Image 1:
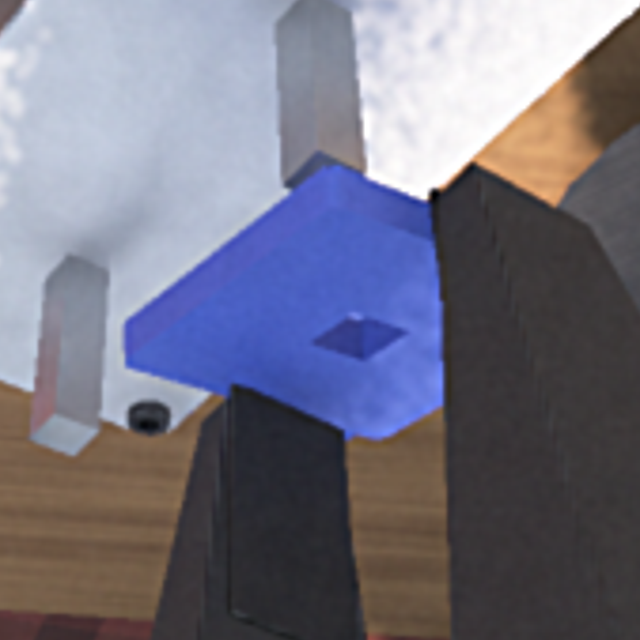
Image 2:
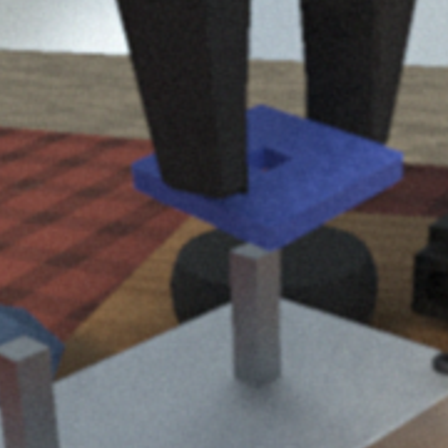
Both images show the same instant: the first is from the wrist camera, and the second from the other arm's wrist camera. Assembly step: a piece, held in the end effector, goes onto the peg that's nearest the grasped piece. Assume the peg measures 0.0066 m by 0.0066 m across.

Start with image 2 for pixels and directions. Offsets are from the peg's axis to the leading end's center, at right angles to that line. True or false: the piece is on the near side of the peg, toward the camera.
True
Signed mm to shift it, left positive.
2.2 mm
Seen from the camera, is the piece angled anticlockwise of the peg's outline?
No
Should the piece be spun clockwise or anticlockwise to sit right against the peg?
anticlockwise
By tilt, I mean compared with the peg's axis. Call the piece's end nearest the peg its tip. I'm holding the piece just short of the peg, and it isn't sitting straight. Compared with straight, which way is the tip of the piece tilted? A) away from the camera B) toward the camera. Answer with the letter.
A
